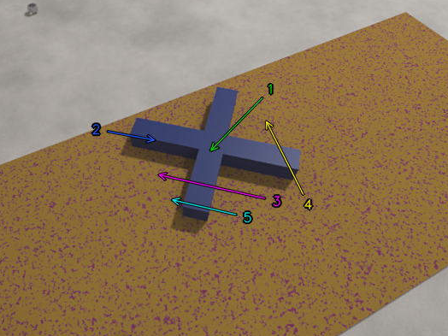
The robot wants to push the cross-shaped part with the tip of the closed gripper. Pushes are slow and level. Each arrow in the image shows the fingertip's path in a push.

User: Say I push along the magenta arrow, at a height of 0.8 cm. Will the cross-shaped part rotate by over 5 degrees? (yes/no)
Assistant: yes
